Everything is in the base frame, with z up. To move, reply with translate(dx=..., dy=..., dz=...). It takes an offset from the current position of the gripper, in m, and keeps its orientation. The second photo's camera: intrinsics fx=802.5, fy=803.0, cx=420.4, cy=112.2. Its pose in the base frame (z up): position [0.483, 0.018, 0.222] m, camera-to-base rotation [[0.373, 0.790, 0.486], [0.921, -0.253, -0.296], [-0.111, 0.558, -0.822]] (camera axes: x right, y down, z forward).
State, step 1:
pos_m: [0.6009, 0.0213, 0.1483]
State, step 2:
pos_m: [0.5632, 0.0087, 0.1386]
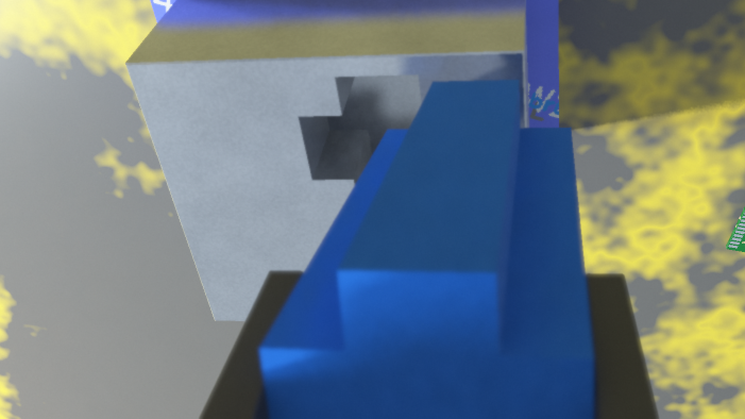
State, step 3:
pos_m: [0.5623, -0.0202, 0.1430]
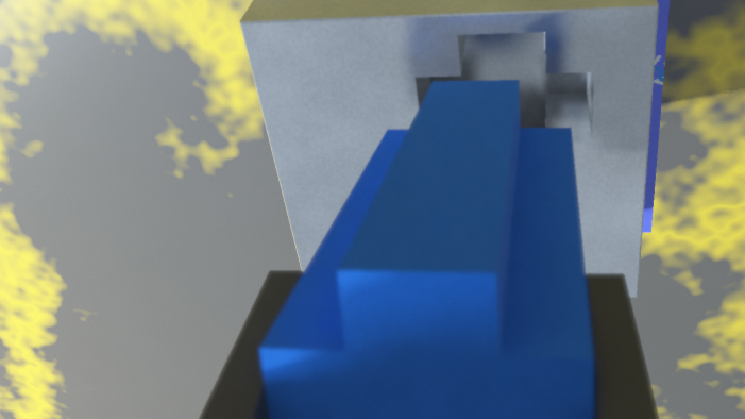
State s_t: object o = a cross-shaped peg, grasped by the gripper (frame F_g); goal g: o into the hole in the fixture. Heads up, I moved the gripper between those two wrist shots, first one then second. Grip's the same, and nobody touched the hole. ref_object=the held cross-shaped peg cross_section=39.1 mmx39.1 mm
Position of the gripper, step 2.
[0.5632, 0.0087, 0.1386]

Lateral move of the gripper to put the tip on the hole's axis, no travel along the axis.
translate(dx=-0.0012, dy=0.0057, dz=0.0000)

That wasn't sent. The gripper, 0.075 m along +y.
translate(dx=0.0000, dy=0.0750, dz=0.0000)
